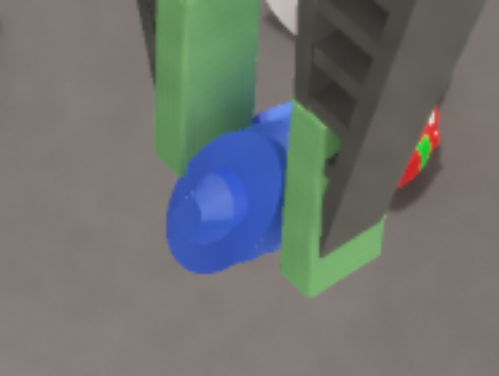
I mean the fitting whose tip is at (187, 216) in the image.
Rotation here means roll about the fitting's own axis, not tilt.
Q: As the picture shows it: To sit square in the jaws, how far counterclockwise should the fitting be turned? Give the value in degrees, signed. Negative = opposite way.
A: 26.9

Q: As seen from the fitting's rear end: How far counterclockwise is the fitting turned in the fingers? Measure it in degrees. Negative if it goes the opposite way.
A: 26.9
